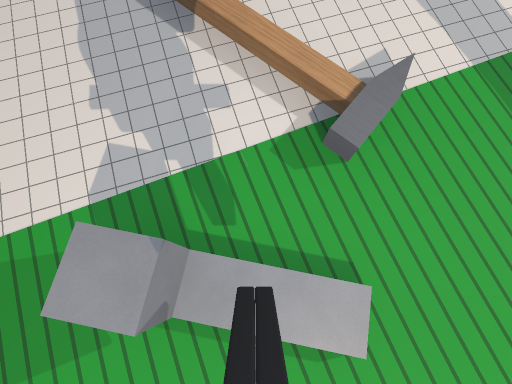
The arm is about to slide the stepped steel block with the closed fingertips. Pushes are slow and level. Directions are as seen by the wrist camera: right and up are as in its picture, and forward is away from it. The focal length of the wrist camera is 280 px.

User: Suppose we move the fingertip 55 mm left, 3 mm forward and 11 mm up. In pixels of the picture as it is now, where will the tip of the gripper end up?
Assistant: (133, 278)

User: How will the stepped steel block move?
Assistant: It slides along with almost no turn.

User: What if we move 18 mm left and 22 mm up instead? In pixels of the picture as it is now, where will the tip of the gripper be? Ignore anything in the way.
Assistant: (214, 254)
